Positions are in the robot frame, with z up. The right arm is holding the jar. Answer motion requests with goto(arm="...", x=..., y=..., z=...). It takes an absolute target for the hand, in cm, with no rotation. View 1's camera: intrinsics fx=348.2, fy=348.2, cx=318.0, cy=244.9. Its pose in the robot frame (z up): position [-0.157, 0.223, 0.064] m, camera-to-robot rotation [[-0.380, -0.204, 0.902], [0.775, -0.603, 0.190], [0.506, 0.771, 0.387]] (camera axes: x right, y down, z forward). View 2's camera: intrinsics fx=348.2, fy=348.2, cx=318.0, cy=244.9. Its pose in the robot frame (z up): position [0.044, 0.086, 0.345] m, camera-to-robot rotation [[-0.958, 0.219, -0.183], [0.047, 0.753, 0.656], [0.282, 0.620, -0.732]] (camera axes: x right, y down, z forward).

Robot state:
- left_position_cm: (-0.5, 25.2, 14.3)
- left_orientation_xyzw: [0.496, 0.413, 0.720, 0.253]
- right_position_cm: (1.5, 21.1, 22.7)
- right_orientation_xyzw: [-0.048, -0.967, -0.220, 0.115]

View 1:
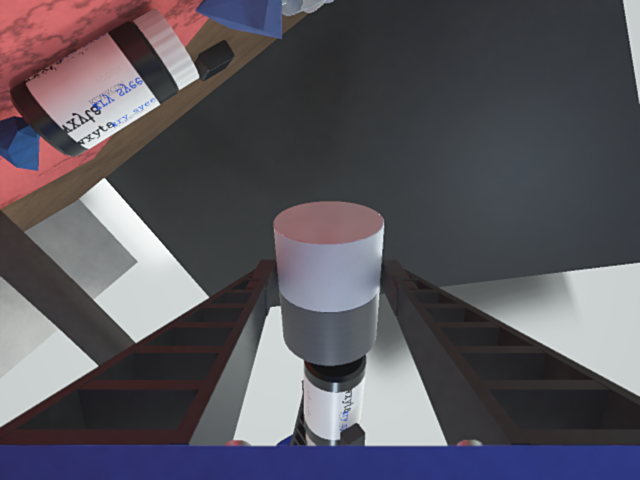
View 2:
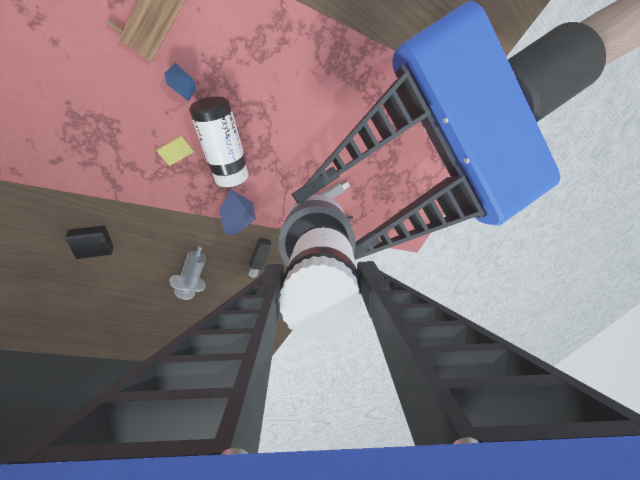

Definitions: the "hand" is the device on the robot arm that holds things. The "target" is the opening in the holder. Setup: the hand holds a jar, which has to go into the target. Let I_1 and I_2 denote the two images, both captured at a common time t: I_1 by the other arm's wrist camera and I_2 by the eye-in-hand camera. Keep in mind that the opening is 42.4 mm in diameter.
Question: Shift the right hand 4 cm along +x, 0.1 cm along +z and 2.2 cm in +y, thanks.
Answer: goto(arm="right", x=5.5, y=23.3, z=22.8)
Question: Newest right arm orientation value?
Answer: [-0.048, -0.967, -0.220, 0.115]
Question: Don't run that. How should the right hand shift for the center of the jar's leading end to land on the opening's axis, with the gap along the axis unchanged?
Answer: goto(arm="right", x=1.8, y=21.0, z=22.6)
